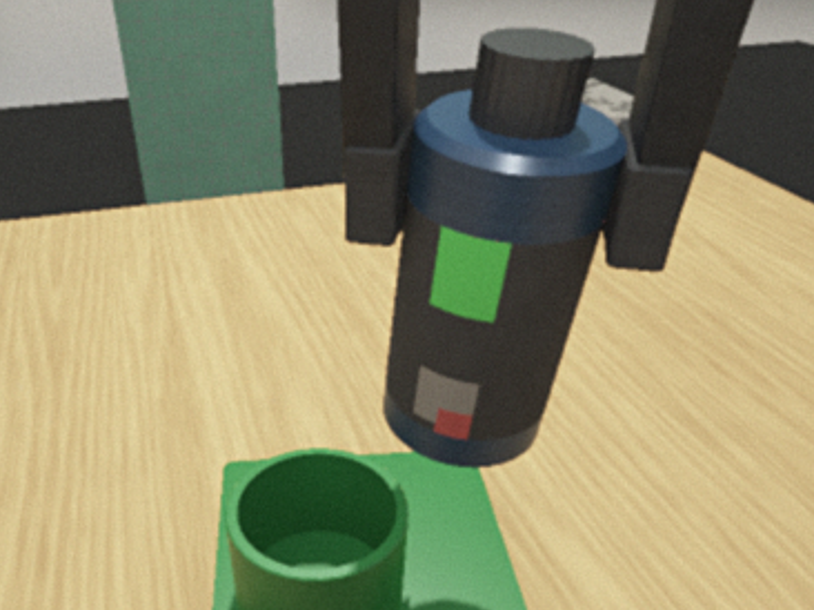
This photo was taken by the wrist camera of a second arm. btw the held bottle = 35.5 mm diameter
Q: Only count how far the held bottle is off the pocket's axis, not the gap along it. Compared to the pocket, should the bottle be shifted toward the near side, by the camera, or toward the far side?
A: Toward the near side, 9.0 mm.

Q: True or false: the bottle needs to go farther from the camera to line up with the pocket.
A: False

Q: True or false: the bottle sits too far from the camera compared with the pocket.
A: True

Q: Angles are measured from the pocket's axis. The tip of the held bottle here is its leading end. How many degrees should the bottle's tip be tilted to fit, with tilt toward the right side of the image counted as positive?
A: 3°

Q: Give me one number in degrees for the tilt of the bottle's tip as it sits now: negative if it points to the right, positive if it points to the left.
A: +3°

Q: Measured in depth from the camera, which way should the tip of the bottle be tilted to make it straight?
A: Toward the camera

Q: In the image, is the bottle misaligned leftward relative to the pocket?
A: No
